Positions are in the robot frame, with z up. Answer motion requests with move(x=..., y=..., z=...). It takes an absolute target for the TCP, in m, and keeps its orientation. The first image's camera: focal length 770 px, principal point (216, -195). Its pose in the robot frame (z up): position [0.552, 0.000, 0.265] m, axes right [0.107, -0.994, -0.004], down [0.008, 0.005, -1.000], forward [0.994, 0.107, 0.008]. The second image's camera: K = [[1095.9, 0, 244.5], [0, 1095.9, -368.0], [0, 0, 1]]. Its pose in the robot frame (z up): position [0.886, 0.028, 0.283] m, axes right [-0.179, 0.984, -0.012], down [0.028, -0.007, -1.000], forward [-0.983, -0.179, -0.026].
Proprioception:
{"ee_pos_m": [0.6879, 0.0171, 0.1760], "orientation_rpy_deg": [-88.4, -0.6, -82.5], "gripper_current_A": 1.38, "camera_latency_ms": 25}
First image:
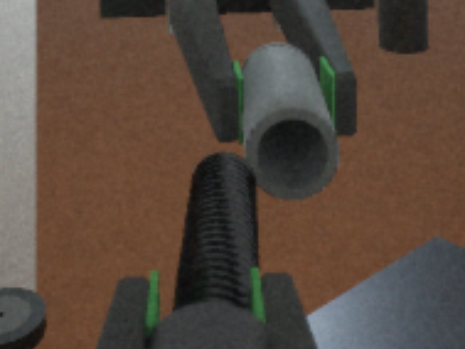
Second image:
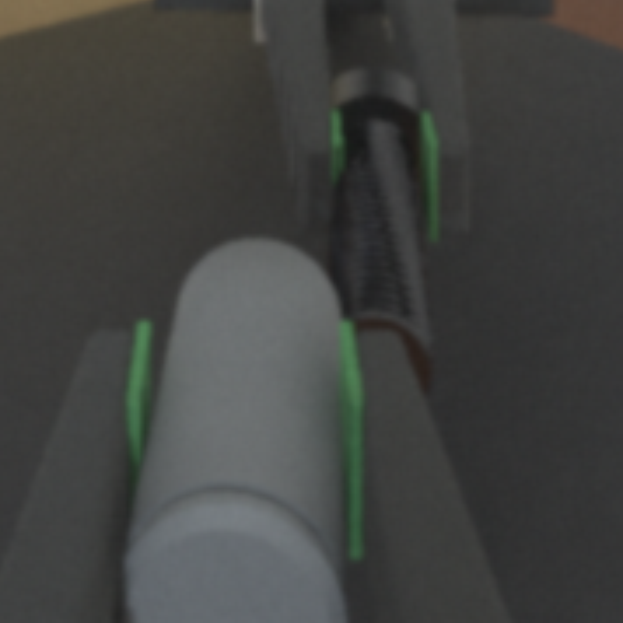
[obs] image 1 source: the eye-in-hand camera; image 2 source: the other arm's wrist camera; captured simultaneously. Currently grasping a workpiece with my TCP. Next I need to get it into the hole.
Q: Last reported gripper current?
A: 1.38 A
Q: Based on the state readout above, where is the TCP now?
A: [0.6879, 0.0171, 0.1760]
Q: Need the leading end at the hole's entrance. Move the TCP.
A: move(x=0.6898, y=0.0008, z=0.1826)
